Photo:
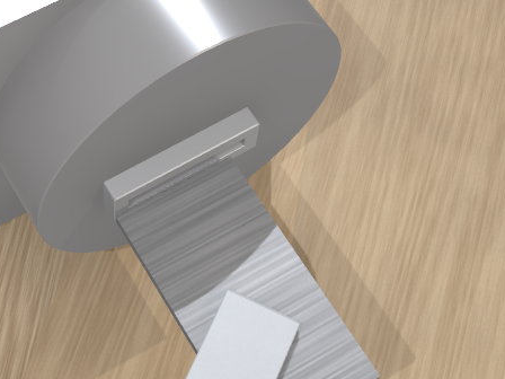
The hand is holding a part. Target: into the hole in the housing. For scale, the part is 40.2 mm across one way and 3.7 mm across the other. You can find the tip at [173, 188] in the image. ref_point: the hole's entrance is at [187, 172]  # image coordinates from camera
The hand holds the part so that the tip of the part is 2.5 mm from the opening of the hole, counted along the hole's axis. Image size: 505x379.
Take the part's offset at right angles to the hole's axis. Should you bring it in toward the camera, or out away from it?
Out away from it
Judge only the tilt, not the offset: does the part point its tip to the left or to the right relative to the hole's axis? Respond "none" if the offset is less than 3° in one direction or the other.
none
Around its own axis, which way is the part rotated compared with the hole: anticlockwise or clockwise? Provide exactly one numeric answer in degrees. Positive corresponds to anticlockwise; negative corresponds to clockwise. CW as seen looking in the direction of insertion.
0
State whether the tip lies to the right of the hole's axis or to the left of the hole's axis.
Left
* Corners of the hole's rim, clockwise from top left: [129, 200], [245, 138], [244, 145], [128, 207]
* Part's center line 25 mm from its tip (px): [217, 256]
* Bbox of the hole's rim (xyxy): [128, 138, 245, 207]
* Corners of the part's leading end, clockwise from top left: [115, 216], [230, 156], [229, 161], [115, 221]
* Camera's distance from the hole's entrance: 39.5 cm
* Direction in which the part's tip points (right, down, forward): [-0.49, -0.71, 0.51]
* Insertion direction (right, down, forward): [-0.50, -0.71, 0.50]
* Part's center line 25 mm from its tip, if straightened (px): [218, 256]
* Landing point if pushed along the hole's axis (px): [169, 182]
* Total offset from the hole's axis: 6.6 mm
